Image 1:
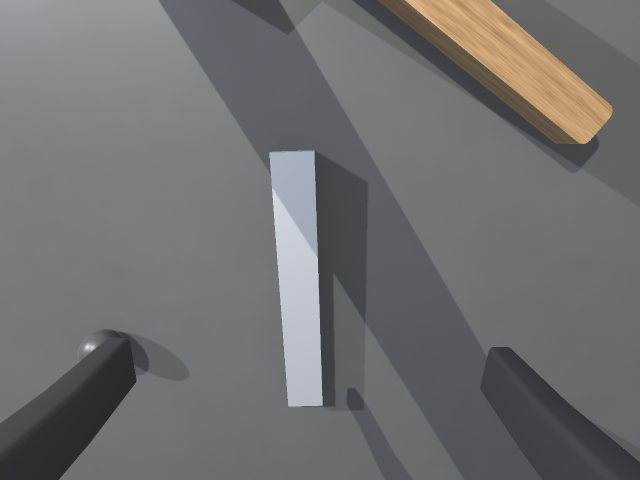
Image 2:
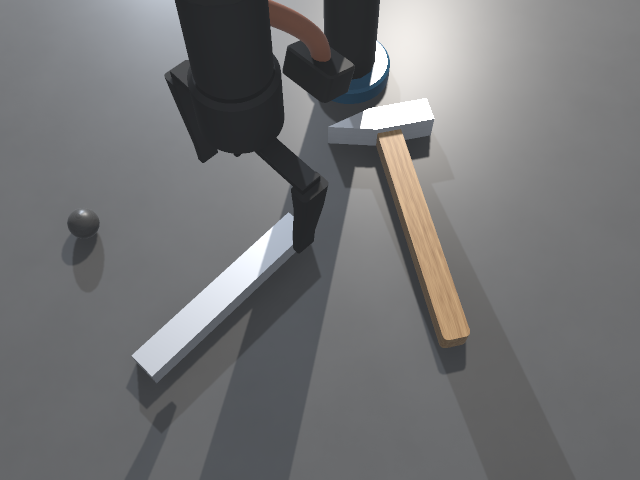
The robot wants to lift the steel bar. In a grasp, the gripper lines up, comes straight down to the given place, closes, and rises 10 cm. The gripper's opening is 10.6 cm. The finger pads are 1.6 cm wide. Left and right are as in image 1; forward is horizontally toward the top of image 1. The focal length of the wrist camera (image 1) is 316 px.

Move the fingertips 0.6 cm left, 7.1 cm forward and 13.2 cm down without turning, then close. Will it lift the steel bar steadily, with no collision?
No.

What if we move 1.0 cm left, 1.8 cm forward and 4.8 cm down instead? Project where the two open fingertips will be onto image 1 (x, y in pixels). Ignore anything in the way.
(164, 250) and (411, 258)

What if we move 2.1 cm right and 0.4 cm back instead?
(205, 371) and (550, 379)
